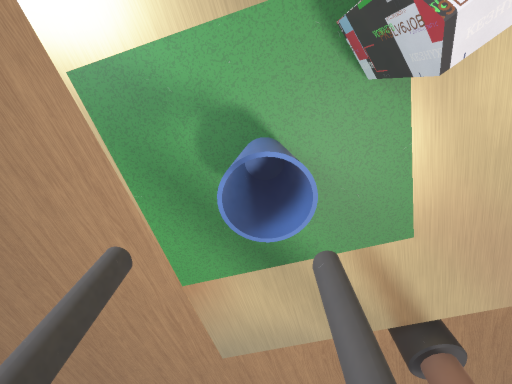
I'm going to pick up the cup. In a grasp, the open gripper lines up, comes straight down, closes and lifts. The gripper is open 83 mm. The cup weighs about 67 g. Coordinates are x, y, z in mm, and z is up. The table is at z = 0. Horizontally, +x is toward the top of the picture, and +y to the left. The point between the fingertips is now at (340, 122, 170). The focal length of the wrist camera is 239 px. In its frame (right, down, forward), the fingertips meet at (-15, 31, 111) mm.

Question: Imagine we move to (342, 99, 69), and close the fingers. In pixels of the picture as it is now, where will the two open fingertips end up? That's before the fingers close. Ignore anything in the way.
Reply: (217, 177) and (315, 179)

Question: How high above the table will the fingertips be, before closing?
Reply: 69 mm

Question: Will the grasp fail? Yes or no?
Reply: No

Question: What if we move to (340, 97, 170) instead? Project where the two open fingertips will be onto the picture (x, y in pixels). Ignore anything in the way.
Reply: (186, 258) and (365, 261)

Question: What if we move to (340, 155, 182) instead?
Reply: (43, 274) and (238, 277)

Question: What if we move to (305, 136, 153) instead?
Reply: (136, 286) and (276, 289)

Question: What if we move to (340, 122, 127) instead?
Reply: (166, 212) and (298, 214)

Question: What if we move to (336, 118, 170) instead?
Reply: (145, 265) and (321, 268)

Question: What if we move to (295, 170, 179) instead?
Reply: (51, 338) and (213, 341)
